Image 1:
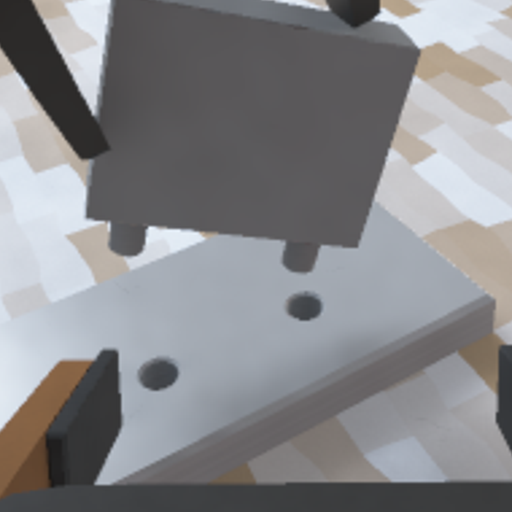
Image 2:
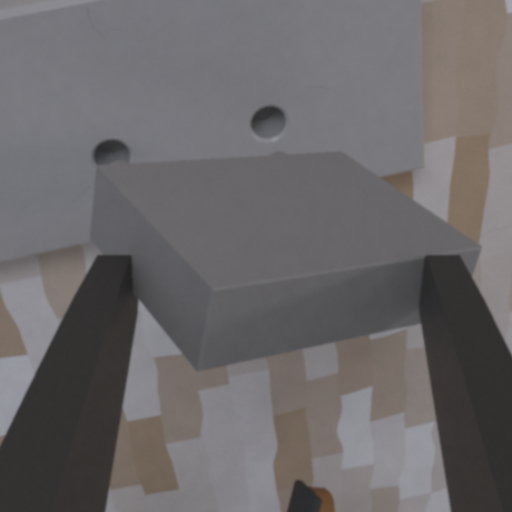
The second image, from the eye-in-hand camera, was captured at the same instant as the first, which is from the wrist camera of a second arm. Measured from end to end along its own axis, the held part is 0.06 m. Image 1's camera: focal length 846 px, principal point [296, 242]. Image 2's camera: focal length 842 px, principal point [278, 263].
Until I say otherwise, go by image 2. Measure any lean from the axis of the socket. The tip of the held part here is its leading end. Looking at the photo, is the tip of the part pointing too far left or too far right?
It's pointing too far left.
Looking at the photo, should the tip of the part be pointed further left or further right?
It should be pointed further right.
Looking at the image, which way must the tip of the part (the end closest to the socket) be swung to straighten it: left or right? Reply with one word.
right
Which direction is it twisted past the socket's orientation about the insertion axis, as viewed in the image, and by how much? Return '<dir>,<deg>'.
clockwise,20
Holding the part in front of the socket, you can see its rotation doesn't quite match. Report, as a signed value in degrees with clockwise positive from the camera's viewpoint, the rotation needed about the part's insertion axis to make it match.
-20 degrees
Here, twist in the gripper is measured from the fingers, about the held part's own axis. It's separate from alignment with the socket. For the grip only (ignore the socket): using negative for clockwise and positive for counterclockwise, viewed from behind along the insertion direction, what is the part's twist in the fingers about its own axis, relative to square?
-13°
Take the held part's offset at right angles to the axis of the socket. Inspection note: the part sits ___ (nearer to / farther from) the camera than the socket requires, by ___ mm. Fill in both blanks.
Nearer to, 4.6 mm
